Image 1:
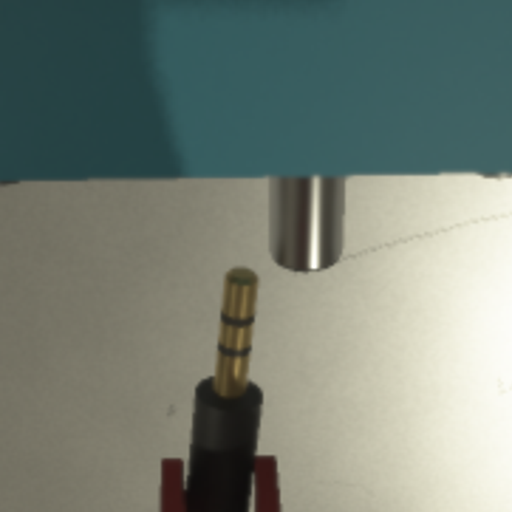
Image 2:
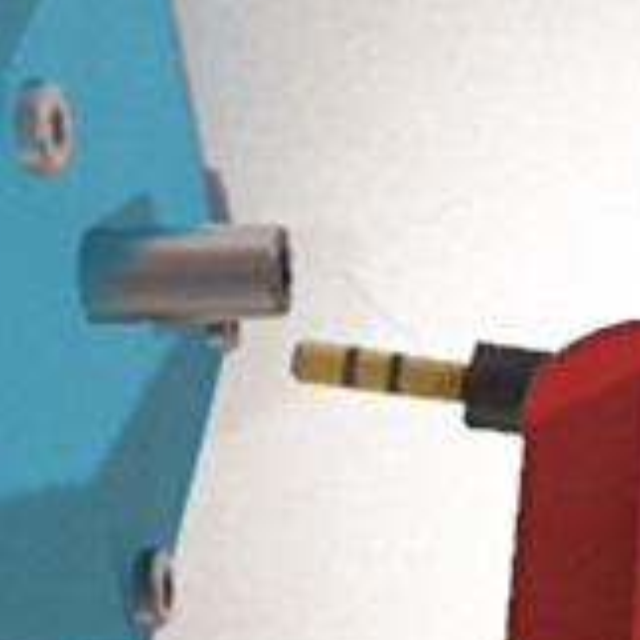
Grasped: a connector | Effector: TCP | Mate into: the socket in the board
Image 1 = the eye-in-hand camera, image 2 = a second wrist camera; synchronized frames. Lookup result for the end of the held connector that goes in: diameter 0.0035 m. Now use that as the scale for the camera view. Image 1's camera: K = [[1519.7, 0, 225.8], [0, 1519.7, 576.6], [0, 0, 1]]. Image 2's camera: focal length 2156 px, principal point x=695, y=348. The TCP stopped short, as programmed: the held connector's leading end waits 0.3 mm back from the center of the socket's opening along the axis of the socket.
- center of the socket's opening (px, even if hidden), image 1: x=305, y=251
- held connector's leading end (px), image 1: x=242, y=272
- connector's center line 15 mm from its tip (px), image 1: x=228, y=401
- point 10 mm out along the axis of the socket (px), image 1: x=304, y=333
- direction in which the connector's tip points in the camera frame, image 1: [0.09, -0.78, -0.62]
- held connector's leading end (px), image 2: x=294, y=359
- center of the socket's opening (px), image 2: x=284, y=271
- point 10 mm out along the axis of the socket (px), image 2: x=412, y=267
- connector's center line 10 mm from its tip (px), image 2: x=420, y=377
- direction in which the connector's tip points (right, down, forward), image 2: [-0.99, -0.14, 0.03]
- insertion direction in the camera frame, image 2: [-1.00, 0.03, 0.00]
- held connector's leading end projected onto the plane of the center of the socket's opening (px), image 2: x=290, y=360
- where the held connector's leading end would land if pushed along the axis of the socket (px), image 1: x=242, y=269

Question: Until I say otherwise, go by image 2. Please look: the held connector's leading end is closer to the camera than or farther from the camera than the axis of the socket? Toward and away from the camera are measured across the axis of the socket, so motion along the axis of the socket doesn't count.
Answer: farther

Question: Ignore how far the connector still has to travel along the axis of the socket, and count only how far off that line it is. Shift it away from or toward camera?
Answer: Toward

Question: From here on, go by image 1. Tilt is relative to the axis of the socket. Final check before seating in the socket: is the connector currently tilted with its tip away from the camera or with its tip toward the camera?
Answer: It is tilted with its tip 7.1° away from the camera.

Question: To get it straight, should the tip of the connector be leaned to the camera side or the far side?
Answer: Lean it 7.1° to the camera side.
